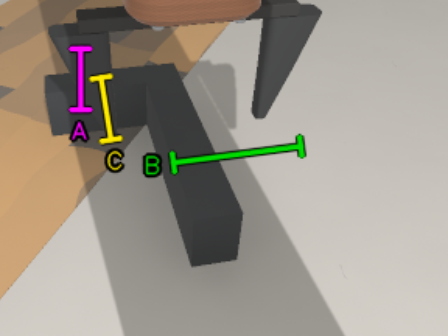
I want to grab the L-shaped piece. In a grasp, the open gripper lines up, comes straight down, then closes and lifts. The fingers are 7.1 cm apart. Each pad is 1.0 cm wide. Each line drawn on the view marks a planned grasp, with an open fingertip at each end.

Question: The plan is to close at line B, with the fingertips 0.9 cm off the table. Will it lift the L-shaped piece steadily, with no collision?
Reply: No.
